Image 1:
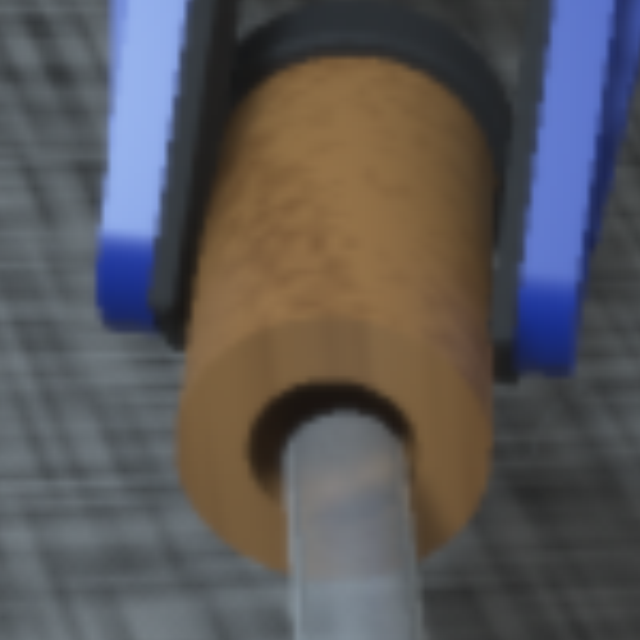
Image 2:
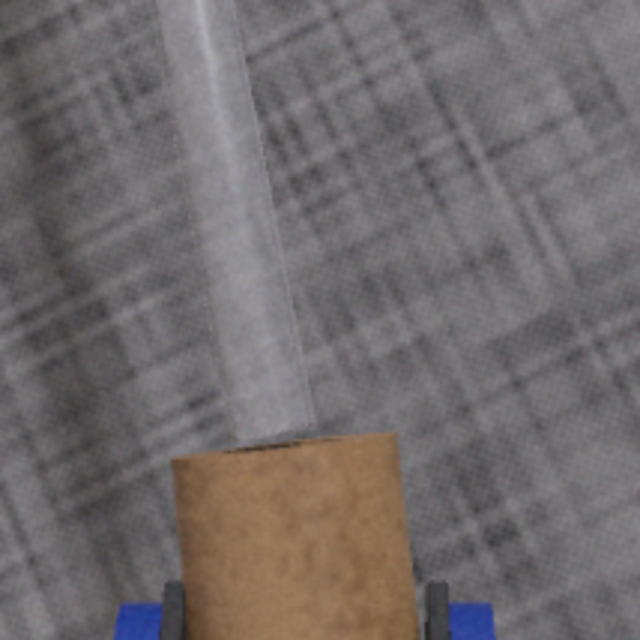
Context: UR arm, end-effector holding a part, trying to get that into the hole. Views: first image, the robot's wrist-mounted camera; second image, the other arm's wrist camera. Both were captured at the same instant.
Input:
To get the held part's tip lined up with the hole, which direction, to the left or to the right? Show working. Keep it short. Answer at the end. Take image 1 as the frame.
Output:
Tip at [344, 464], hole at [332, 452]
Gap along the axis ≈ 1.1 mm
Pushed straight in, it lands at [345, 453]
Its miss has a component of 12.5 px to the right
Scale that way ≈ 17.44 px/mm
Offset = 12.5 / 17.44 = 0.7 mm
Answer: left
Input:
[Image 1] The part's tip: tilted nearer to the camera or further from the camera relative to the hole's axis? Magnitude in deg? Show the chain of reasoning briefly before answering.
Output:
If it were straight, the part would be seen about 34° from end-on
It's seen about 34° from end-on
Its tail end leans 34 - 34 = 0°
Answer: 0 degrees
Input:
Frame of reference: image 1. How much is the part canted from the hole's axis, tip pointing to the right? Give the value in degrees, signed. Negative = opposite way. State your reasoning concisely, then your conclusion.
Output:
Tip at [344, 464]
10 mm back along its center line: [353, 565]
If it were straight, that would be at [337, 566]
The difference has a component of 15.9 px to the right
At about 18.23 px/mm, that's 15.9 / 18.23 = 0.9 mm
Its tail end leans asin(0.9 / 10) = 5° that way, so its tip points to the left
Answer: -5
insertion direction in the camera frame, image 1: [0.02, -0.60, 0.80]
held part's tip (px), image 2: [273, 432]
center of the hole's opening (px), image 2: [284, 445]
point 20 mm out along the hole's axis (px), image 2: [258, 197]
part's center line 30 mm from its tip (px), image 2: [204, 70]
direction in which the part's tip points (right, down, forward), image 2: [0.20, 0.97, -0.15]
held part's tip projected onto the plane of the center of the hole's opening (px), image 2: [275, 446]
